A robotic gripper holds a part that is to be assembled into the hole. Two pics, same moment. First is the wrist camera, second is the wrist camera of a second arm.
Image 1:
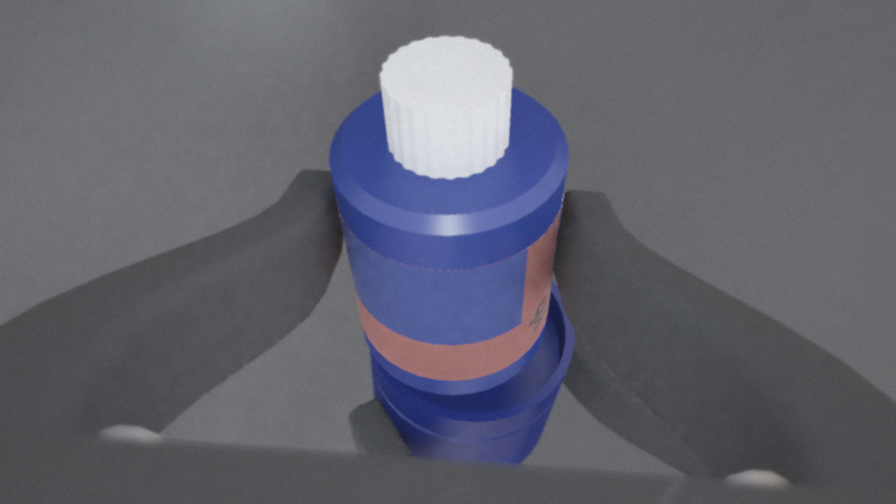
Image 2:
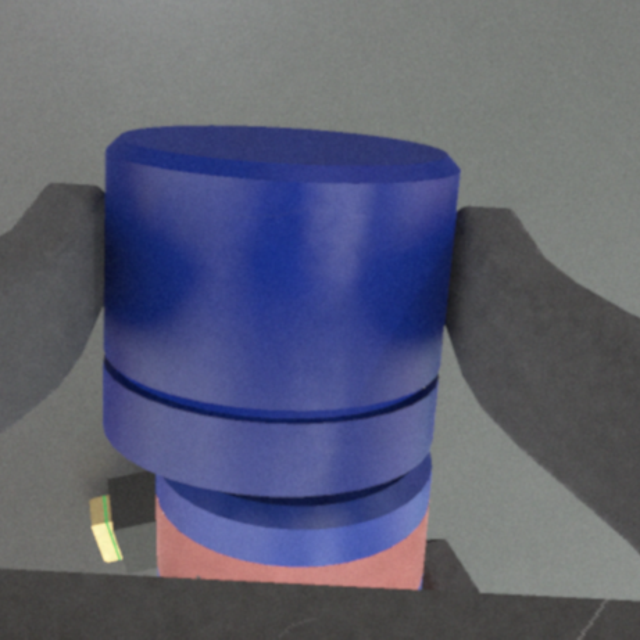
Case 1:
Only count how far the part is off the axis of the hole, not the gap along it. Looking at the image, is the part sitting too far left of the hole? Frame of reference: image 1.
Yes

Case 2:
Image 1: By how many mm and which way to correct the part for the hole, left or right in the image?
3.9 mm right

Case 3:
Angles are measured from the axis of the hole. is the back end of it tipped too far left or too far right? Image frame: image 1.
left

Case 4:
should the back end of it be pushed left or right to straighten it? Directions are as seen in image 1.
right

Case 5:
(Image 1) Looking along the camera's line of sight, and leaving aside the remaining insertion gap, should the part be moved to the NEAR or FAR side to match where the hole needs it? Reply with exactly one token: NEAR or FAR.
FAR

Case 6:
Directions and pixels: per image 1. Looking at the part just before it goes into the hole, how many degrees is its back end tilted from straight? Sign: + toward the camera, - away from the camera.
-3°

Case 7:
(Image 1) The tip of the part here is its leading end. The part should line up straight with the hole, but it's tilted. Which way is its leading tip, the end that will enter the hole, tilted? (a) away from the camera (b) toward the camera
b
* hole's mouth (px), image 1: [471, 324]
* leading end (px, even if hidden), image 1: [454, 319]
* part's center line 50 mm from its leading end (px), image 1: [448, 131]
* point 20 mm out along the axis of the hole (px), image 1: [479, 270]
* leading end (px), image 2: [294, 437]
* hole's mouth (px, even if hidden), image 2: [268, 420]
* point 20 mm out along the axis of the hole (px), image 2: [260, 552]
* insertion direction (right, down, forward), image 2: [0.06, -0.97, -0.25]
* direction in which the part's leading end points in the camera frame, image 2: [0.03, -0.94, -0.34]
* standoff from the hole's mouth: 2.9 mm
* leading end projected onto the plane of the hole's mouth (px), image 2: [295, 417]
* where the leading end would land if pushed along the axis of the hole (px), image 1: [453, 326]

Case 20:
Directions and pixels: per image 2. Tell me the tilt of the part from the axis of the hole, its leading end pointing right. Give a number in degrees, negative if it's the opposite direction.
-1

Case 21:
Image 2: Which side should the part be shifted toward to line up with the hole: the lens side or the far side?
the lens side
